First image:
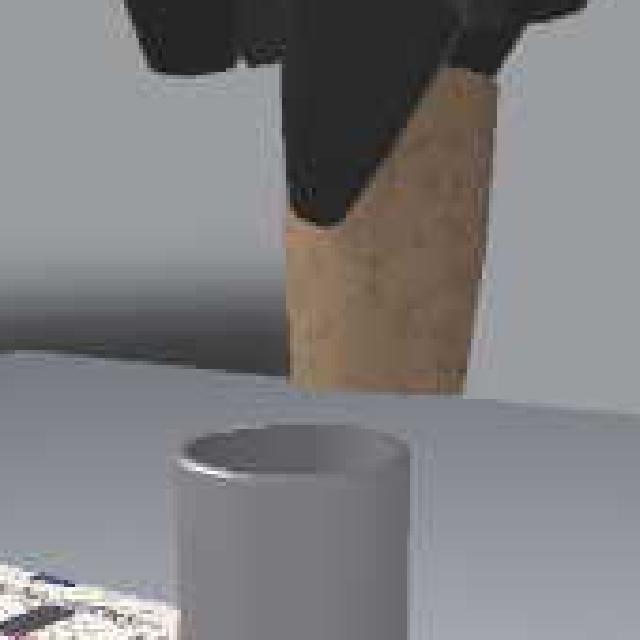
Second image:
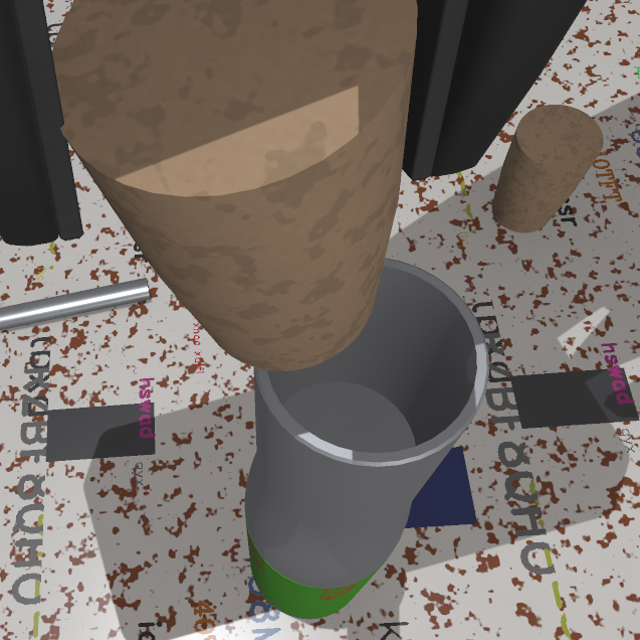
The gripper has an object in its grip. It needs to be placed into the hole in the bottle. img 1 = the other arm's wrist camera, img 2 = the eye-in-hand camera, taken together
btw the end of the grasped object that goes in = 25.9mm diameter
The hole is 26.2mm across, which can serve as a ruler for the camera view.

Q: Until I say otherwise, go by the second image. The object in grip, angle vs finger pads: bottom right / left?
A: right
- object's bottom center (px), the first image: (378, 389)
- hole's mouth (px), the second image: (369, 353)
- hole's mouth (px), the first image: (291, 448)
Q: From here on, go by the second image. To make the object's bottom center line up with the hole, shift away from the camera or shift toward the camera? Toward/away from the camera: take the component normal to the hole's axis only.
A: toward
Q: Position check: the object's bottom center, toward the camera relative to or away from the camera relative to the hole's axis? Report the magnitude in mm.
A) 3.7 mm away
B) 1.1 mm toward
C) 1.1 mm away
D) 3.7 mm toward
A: A
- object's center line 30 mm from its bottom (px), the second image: (244, 123)
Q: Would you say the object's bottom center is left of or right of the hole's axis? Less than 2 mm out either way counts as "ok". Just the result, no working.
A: left
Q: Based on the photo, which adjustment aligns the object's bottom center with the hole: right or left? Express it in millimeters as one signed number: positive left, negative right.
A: -11.5
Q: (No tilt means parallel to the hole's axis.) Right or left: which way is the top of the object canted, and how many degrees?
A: Left, 7.7 degrees
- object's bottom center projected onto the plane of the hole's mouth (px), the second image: (284, 314)
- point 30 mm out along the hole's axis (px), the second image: (414, 207)
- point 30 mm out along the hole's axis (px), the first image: (289, 204)
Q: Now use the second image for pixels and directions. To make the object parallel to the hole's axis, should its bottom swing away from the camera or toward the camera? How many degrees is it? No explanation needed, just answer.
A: toward, 3.8°
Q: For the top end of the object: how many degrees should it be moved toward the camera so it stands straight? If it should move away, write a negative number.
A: -3.8°
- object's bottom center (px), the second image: (286, 289)
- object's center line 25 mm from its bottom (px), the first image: (387, 192)
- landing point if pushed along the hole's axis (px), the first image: (377, 438)
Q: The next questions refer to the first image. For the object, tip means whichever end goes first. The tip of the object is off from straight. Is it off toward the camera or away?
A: toward
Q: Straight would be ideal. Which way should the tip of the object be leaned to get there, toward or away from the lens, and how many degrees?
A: Away from the lens, 8.0°
